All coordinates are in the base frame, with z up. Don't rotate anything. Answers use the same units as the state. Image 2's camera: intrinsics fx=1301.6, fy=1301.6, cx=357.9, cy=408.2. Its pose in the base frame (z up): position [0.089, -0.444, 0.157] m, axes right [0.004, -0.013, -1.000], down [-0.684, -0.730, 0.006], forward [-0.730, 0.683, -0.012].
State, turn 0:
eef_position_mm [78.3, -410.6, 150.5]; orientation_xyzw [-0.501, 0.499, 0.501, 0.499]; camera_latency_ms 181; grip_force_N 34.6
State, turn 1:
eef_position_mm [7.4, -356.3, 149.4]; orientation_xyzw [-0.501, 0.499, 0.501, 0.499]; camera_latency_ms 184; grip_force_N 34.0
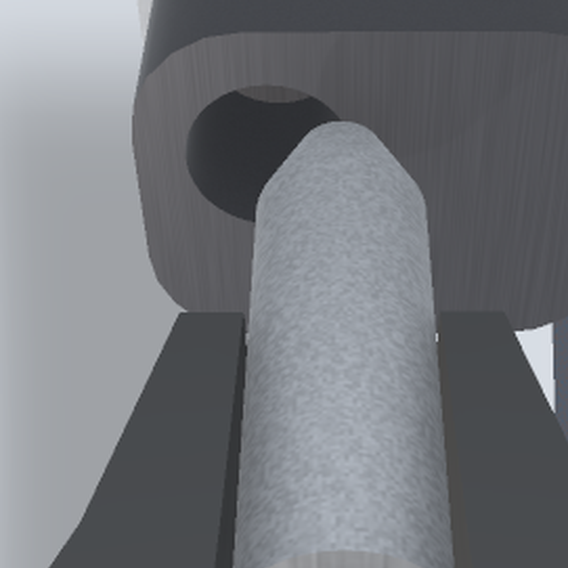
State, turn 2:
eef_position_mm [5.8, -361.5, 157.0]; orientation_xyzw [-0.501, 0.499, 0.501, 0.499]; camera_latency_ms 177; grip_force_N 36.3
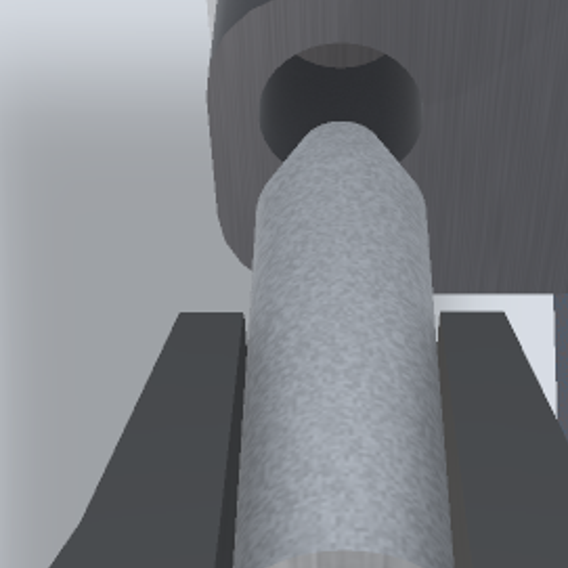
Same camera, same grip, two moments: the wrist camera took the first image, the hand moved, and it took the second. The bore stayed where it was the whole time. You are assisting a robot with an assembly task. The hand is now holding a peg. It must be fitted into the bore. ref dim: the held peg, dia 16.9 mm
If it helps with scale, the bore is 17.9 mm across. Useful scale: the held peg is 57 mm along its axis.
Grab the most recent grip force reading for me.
36.3 N
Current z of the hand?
157.0 mm
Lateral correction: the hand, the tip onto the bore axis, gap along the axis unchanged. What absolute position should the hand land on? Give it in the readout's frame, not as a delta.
[5.8, -361.5, 157.0]
